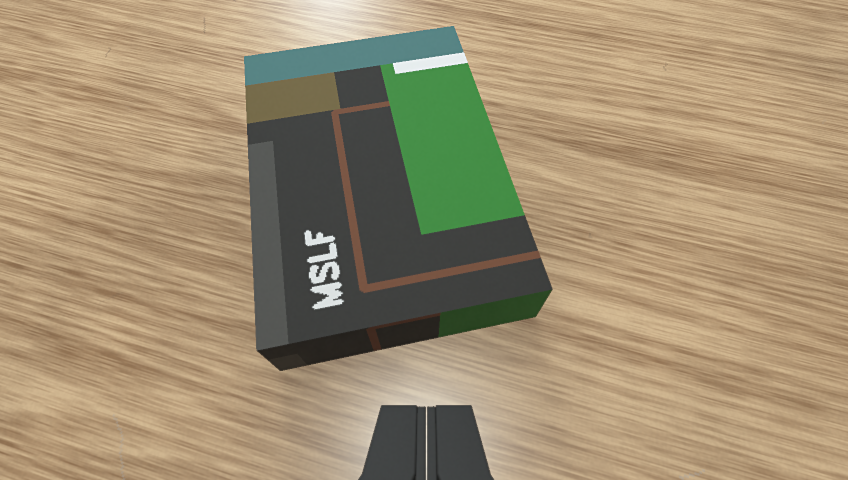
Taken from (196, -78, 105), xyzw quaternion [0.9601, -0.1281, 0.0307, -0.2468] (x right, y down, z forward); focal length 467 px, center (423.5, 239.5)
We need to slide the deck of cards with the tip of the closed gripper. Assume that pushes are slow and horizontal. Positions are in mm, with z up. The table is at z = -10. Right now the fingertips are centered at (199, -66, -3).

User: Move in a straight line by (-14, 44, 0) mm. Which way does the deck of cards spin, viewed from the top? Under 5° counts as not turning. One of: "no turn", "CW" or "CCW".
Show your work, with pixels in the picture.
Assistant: The push goes from (426, 432) to (327, 270).
In the picture, it goes mostly up.
The center of mass is at (378, 176).
The push's line passes left of the center of mass.
Pushing up, left of the center of mass, turns it clockwise.
Answer: CW

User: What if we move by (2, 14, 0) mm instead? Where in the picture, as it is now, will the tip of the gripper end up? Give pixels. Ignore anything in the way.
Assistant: (419, 364)

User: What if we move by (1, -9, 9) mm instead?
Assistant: (443, 473)

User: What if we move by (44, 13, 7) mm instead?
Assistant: (597, 317)

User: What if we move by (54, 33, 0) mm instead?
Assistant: (593, 245)

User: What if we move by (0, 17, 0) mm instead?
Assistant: (407, 356)

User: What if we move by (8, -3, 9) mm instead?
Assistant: (470, 433)
